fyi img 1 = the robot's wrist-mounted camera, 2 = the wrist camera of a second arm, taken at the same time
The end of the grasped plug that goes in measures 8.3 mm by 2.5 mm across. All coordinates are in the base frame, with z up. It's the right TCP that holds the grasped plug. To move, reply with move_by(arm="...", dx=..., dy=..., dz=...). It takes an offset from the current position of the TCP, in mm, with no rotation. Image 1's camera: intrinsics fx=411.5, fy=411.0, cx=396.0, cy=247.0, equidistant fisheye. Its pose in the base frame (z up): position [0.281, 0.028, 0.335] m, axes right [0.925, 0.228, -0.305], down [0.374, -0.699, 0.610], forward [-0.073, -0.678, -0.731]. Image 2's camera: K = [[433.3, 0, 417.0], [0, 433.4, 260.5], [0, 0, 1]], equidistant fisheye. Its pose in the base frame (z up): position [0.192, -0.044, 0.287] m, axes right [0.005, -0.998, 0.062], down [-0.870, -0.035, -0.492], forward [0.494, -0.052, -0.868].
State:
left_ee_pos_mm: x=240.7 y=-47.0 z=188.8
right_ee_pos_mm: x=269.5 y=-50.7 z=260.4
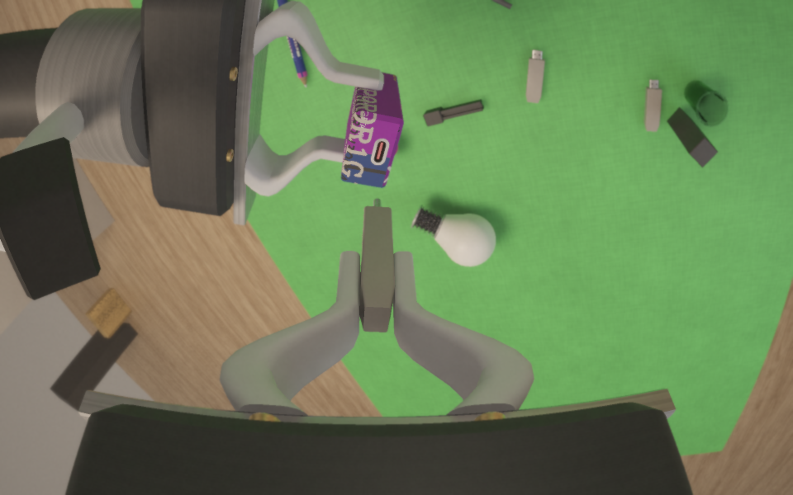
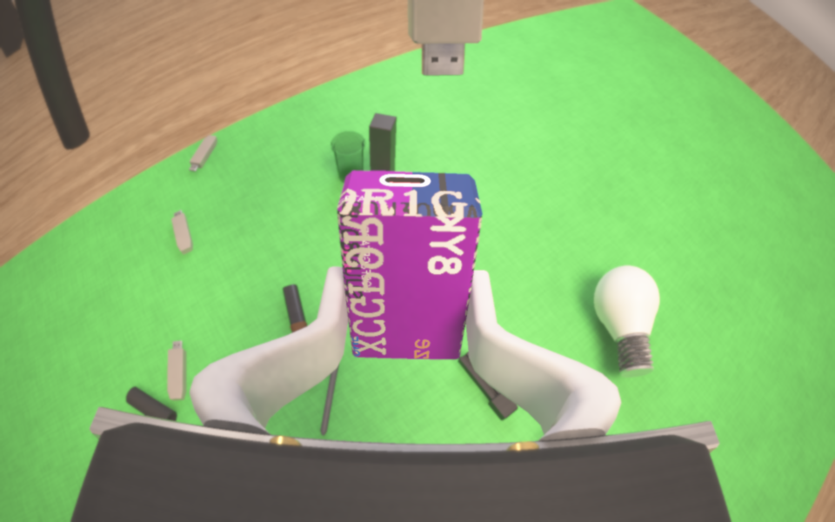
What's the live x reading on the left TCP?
240.7 mm
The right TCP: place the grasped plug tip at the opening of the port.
move_by(arm="right", dx=-8.4, dy=6.1, dz=-22.4)
